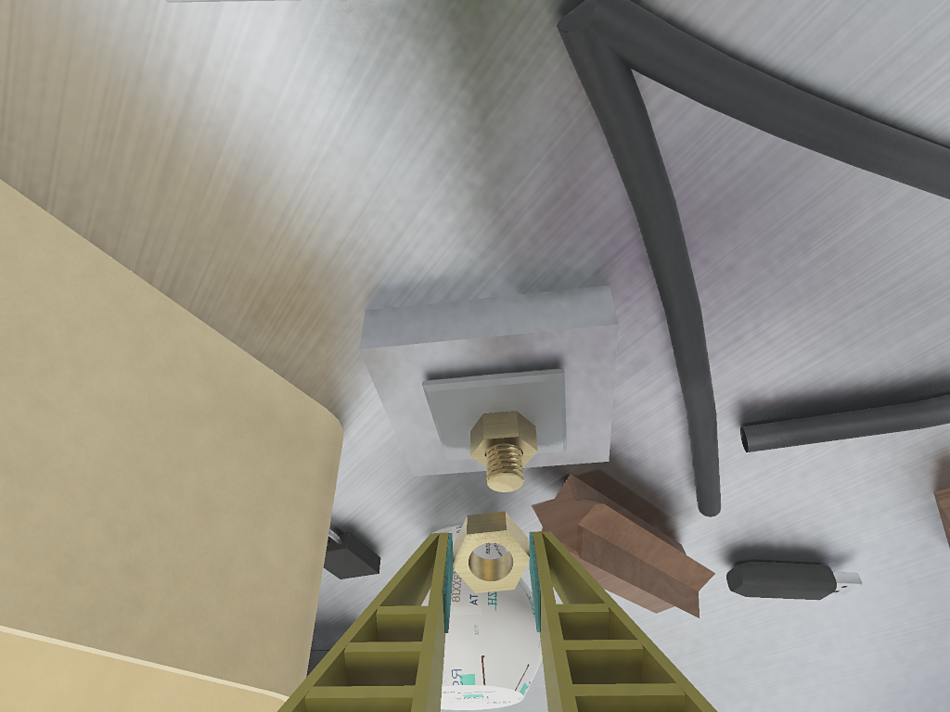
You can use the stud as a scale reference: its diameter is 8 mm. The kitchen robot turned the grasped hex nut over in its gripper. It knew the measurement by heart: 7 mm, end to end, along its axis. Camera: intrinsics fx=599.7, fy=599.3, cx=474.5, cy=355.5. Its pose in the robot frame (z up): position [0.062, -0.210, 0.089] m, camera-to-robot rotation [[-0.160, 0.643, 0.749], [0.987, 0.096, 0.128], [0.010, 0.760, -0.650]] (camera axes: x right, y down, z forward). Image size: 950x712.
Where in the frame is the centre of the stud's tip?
(505, 483)
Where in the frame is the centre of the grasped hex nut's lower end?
(490, 541)
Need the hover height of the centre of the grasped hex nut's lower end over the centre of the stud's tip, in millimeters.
12.5
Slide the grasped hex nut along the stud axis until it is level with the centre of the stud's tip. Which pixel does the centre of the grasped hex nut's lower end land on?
(488, 483)
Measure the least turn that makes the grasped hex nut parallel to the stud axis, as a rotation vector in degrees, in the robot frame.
[-7, 32, 0]
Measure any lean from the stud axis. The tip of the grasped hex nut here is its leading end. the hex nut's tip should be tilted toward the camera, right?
yes
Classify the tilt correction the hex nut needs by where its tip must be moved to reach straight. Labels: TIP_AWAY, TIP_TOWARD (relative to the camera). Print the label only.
TIP_TOWARD
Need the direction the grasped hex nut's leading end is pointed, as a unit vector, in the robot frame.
[0.53, 0.11, -0.84]
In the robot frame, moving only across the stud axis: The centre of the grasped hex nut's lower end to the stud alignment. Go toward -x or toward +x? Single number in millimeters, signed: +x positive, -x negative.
-0.5
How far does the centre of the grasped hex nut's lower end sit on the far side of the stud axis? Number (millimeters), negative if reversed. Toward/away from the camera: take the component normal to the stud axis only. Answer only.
-0.2
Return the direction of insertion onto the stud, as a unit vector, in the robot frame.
[0.00, 0.00, -1.00]
